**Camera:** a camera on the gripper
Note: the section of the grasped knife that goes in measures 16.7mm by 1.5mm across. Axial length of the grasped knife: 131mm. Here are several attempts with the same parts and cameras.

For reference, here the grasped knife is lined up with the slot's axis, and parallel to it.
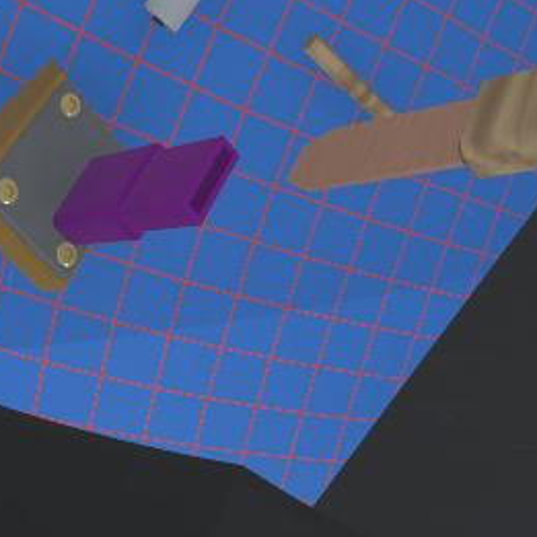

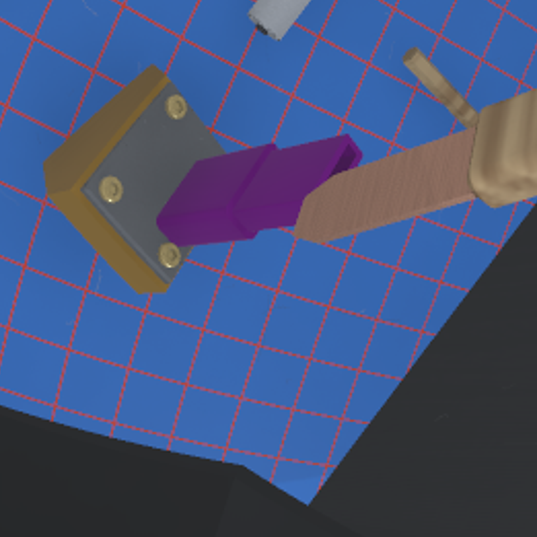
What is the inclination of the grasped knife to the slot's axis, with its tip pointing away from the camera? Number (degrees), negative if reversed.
-5
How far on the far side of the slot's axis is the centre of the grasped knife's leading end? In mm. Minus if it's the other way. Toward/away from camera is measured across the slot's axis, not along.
-20.5
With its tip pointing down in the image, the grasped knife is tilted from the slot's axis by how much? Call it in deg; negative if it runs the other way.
6
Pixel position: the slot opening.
(336, 176)
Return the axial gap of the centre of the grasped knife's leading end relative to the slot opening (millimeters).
6.6 mm

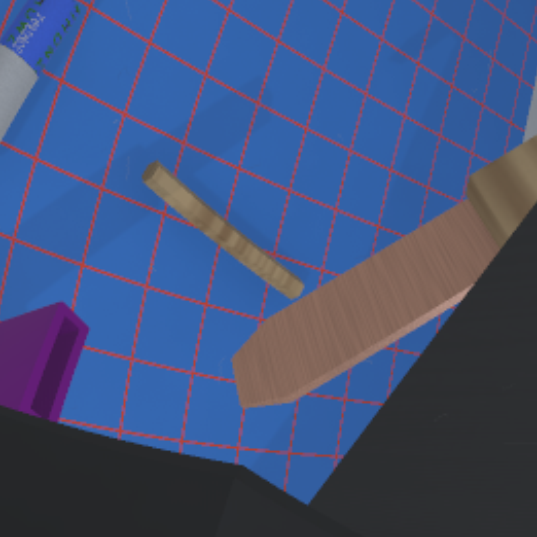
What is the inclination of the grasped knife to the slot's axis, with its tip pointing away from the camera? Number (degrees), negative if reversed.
-17
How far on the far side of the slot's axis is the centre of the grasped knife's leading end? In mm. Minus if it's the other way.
9.8
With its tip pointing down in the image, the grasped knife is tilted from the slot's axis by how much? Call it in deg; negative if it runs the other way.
13
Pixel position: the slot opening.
(55, 367)
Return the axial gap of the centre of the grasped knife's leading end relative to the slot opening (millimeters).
29.6 mm

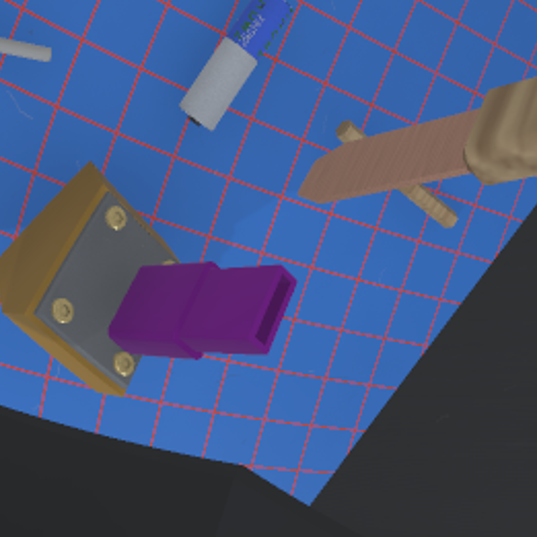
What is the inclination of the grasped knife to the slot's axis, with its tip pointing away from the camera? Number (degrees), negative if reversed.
2
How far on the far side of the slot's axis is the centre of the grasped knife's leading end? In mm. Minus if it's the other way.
-10.5
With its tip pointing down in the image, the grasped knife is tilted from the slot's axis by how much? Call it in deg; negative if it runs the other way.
2
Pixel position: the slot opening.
(273, 309)
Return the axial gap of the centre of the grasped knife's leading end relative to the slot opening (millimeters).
28.1 mm

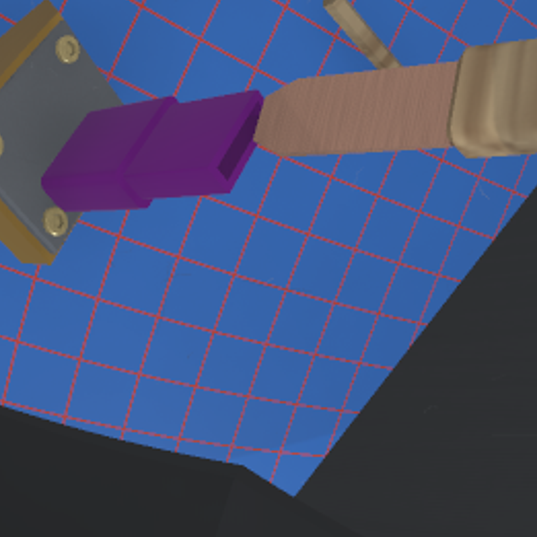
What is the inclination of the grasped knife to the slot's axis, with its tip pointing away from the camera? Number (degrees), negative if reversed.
-3
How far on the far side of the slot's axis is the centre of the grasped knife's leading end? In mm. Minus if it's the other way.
4.7
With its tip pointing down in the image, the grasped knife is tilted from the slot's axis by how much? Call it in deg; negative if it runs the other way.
-3
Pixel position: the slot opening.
(242, 139)
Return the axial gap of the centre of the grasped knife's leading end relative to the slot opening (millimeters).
1.4 mm

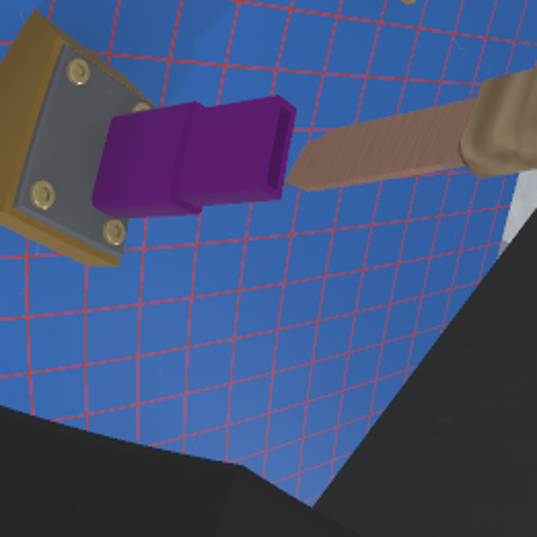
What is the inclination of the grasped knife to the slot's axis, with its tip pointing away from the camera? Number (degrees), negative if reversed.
4
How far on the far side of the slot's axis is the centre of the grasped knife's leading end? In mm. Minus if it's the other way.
-4.1
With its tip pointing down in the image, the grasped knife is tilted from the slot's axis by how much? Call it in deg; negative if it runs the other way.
3
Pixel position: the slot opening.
(278, 146)
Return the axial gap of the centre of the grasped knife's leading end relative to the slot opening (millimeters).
7.9 mm

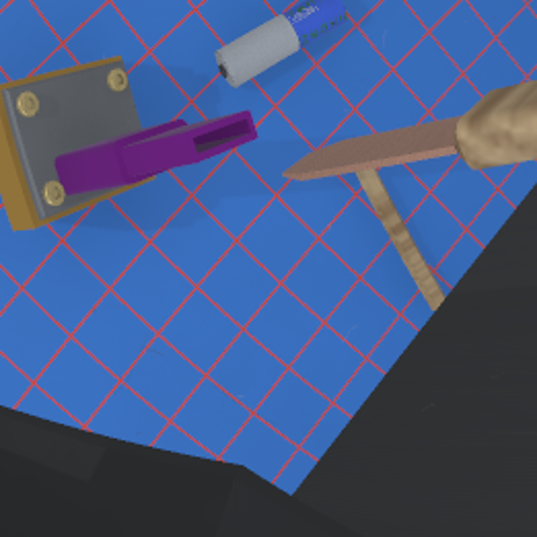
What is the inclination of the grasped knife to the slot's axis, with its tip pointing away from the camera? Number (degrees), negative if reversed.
0
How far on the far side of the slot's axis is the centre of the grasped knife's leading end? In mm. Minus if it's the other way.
-3.5
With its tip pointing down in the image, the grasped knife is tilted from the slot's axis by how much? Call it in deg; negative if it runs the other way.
0
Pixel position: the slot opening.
(223, 135)
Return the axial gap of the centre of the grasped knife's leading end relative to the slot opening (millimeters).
25.7 mm

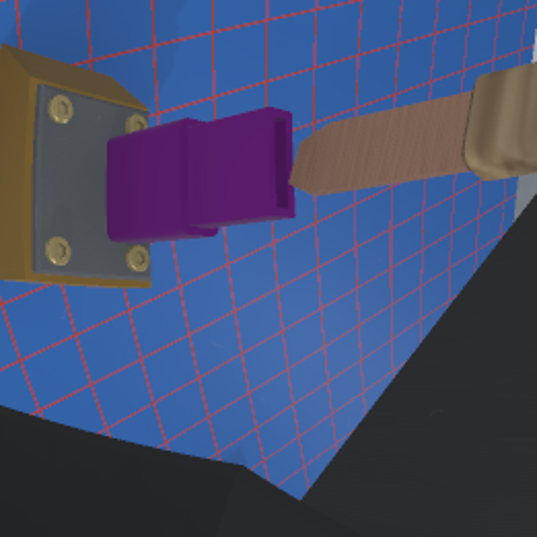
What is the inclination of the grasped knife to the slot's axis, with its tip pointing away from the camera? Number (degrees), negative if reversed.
0
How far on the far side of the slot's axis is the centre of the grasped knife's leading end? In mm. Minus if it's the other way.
4.0
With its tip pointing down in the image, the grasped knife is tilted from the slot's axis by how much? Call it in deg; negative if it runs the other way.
0
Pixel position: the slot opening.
(281, 162)
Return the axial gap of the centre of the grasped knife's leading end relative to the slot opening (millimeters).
0.1 mm
